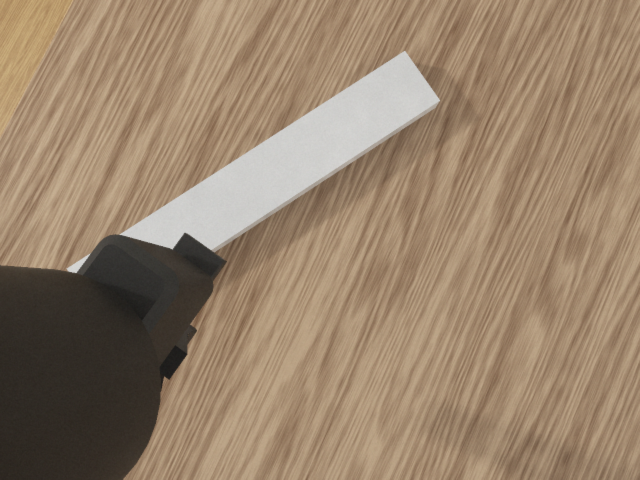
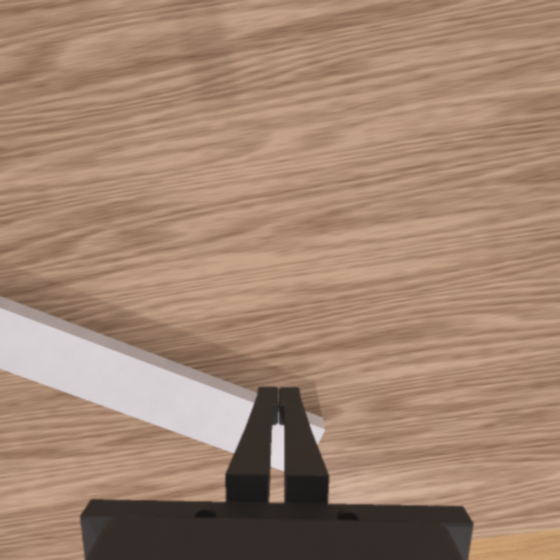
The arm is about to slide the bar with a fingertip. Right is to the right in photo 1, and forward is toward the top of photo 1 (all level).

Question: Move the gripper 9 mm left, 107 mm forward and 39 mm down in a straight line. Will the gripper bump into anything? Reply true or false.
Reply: false
